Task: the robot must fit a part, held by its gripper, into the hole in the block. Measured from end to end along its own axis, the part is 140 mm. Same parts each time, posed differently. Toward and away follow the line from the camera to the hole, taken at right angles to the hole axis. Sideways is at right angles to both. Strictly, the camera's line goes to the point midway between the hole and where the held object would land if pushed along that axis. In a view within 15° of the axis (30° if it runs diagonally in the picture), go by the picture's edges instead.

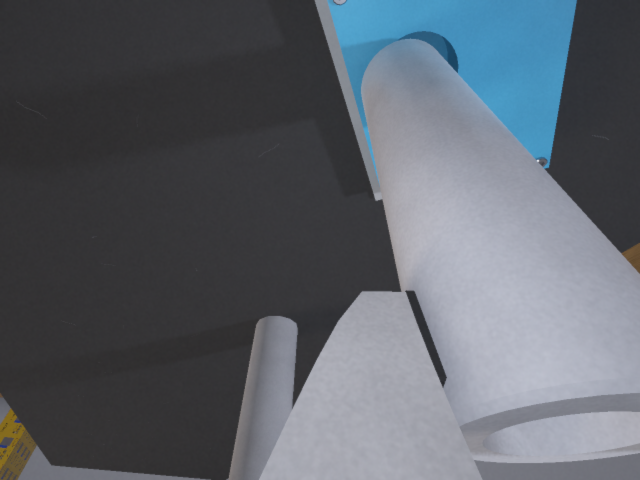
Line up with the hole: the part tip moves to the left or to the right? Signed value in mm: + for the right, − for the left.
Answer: 5.6

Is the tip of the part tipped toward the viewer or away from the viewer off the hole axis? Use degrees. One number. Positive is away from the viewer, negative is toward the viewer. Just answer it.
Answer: 0

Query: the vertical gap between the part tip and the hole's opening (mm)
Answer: 6.1 mm

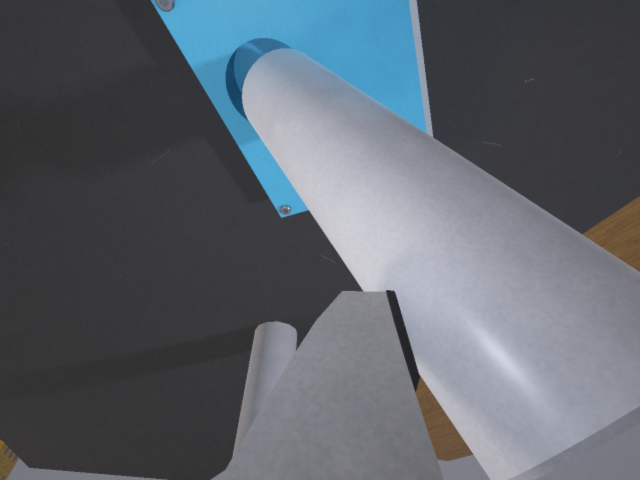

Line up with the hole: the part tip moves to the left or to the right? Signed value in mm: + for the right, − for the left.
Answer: -7.8

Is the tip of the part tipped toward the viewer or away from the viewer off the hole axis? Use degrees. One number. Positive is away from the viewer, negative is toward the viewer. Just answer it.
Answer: 11

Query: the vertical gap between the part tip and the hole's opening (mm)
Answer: 10.1 mm

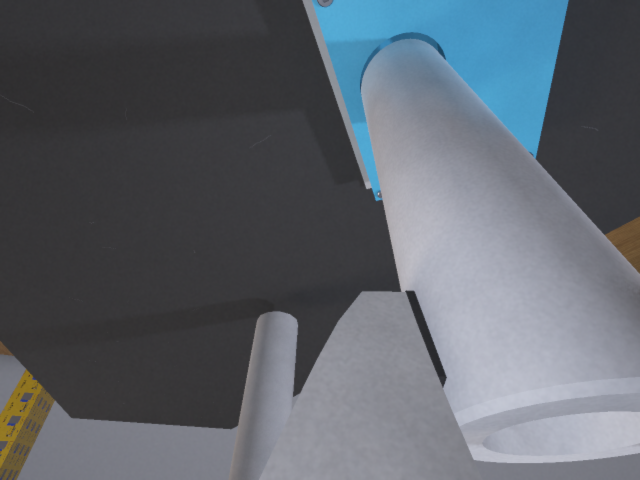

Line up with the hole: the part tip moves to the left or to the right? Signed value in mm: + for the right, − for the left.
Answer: 0.8

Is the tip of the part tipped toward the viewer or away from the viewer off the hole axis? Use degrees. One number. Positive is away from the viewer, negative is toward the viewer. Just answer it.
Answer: 6

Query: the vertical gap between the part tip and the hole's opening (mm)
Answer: 5.1 mm

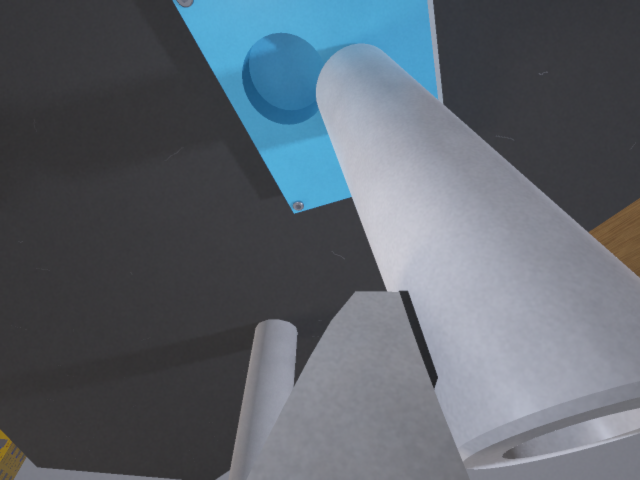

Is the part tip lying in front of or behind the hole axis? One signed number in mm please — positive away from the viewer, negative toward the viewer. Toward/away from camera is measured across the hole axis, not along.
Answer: 0.6

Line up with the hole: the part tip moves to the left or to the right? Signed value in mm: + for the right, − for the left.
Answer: -32.9

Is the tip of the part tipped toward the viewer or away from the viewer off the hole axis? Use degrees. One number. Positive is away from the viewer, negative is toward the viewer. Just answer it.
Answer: 1

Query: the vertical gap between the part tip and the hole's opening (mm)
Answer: 3.2 mm

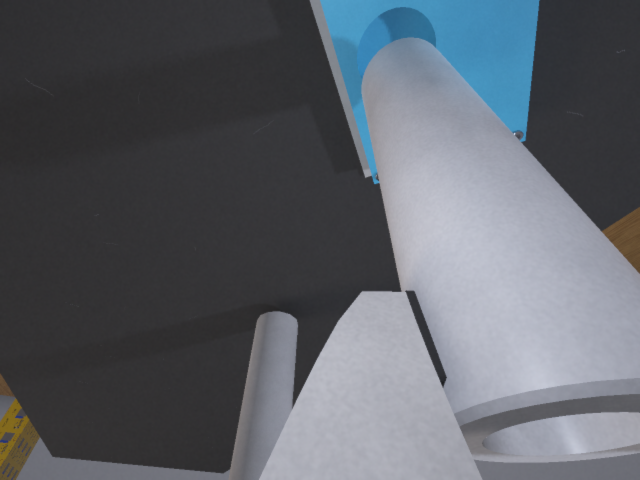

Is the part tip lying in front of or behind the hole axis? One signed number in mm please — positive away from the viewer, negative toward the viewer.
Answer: 4.1

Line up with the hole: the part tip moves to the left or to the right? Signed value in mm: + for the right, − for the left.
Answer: 3.4

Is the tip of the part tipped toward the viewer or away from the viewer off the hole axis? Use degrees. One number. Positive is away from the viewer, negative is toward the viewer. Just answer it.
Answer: 0

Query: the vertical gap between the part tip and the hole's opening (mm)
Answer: 27.6 mm

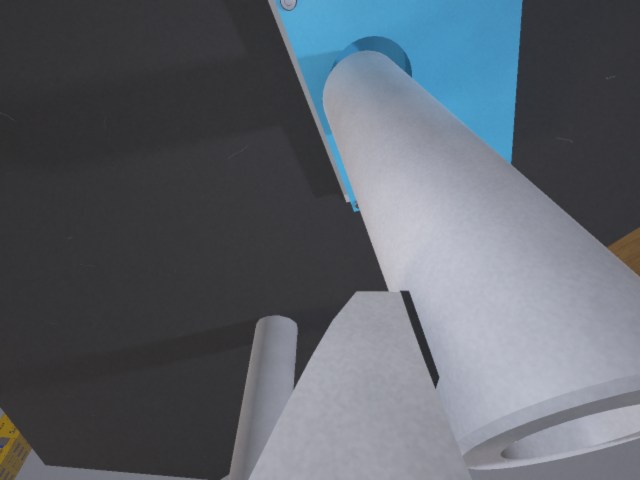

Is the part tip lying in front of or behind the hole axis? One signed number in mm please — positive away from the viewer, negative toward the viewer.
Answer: 1.4

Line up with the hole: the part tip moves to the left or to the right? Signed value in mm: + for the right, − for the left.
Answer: 4.5

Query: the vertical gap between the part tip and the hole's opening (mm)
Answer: 7.7 mm

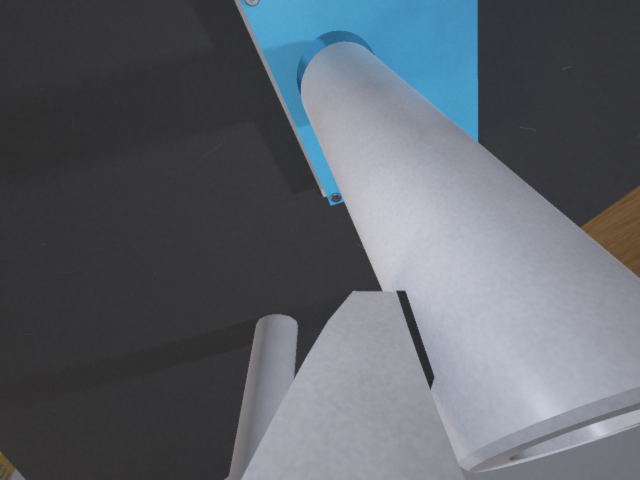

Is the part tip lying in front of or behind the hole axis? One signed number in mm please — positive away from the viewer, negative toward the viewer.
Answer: 0.3

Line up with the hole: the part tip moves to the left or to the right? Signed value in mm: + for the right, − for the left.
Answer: -0.7

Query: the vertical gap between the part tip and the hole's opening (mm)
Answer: 14.6 mm
